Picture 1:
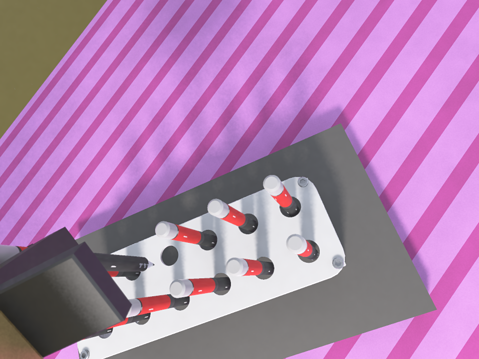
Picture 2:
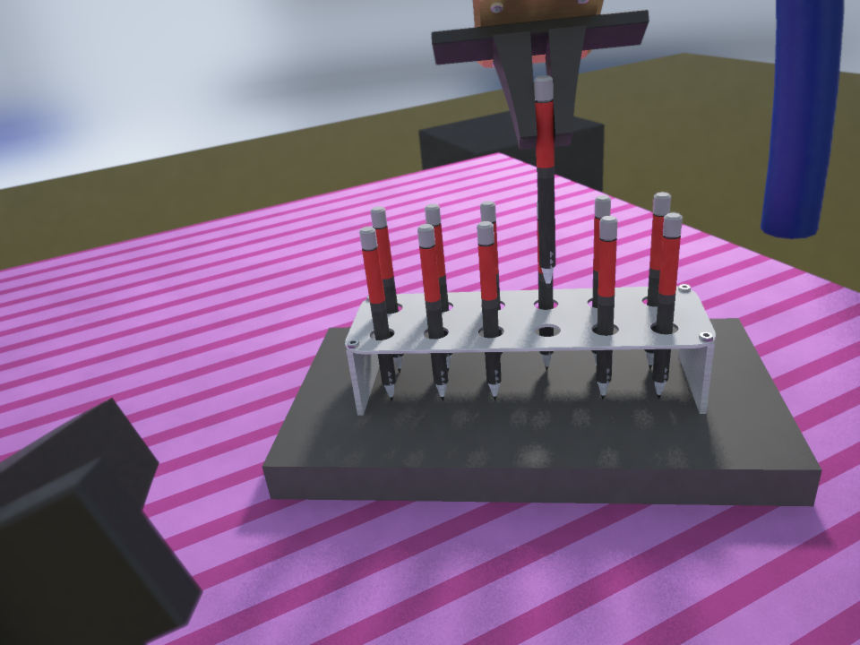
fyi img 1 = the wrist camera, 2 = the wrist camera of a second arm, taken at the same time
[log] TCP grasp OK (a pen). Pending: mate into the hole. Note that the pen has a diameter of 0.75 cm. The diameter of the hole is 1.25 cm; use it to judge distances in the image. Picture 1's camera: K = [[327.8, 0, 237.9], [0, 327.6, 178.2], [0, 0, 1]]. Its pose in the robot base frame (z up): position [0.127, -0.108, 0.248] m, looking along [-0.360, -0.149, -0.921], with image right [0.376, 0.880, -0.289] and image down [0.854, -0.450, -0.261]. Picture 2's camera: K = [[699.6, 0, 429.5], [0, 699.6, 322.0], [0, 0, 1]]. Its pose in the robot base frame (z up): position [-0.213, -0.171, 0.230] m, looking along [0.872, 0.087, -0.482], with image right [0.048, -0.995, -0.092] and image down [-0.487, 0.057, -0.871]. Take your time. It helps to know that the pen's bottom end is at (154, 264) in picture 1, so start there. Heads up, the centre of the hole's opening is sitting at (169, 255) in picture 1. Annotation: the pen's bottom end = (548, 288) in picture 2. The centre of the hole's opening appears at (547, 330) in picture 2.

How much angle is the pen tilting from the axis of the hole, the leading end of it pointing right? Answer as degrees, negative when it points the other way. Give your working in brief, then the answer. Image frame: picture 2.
Leading end at (548, 288)
50 mm back along its center line: (545, 185)
If it were straight, that would be at (547, 185)
The difference has a component of 1.1 px left
At about 2.33 px/mm, that's 1.1 / 2.33 = 0.5 mm
Its rear end leans asin(0.5 / 50) = 1° that way, so its leading end points right
Final answer: +1
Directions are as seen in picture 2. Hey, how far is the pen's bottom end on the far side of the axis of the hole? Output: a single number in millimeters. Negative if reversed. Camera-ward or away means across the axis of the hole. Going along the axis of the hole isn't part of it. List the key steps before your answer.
Picture 2: leading end at (548, 288), hole at (547, 330)
Picture 1: leading end at (154, 264), hole at (169, 255)
Let g be the gap along the axis, d the offset away from picture 2's camera, and s the offset to the right in picture 2
s ≈ 0.6 mm
In picture 2 it looks 19.8 mm out along the axis: 0.87 g + 0.5 d = 19.8
In picture 1 it looks 5.8 mm across the axis (down is positive): 0.92 d + 0.39 s = 5.8
Solving: g = 19.3 mm, d = 6.0 mm
Final answer: +6.0
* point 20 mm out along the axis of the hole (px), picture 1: (152, 253)
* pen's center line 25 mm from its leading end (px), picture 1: (127, 263)
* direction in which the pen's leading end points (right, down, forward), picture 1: [0.28, 0.27, 0.92]
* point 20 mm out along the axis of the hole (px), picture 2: (547, 292)
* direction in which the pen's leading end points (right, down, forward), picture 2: [0.10, 0.87, 0.48]
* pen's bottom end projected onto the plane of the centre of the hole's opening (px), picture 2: (548, 324)
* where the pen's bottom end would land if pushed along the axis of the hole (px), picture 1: (170, 265)
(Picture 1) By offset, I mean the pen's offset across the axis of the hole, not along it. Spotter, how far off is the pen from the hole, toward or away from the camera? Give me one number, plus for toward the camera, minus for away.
+1.7 mm
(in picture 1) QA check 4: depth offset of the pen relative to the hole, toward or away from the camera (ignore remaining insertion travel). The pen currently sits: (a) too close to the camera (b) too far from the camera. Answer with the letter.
a
